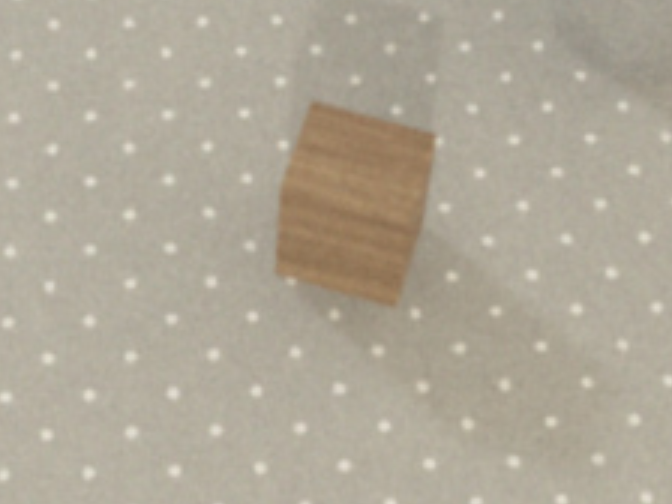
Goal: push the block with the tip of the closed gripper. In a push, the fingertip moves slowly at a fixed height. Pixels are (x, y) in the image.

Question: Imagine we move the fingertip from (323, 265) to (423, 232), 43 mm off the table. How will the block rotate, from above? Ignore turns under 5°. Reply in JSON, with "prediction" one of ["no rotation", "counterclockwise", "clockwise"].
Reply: {"prediction": "counterclockwise"}
